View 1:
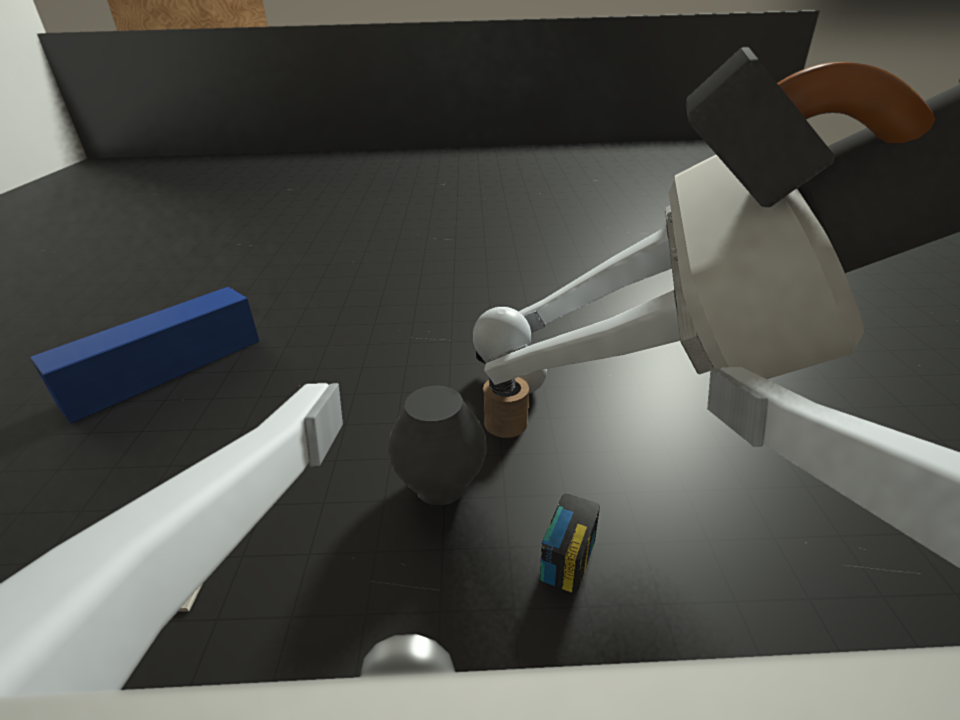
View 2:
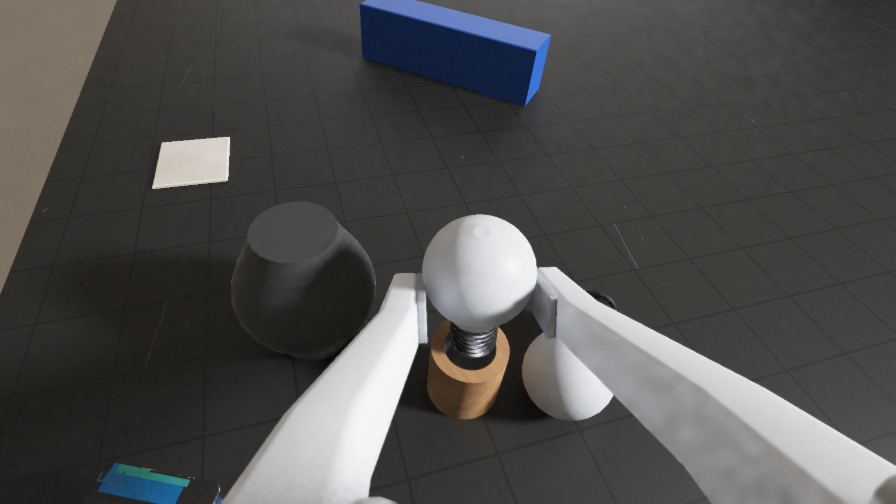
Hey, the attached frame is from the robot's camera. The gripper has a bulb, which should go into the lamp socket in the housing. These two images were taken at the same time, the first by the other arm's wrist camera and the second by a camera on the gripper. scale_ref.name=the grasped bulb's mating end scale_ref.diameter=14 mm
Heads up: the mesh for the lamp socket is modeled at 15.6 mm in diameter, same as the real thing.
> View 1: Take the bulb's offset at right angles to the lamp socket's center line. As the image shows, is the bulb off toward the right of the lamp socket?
No
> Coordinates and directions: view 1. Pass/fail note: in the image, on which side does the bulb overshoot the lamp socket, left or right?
Left
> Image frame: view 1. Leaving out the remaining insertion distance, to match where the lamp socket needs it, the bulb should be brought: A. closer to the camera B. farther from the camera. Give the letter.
A
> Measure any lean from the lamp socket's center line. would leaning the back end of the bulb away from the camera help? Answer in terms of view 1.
yes
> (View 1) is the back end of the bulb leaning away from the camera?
no
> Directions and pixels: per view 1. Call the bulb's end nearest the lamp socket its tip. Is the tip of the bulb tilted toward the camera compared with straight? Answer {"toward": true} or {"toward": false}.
{"toward": false}
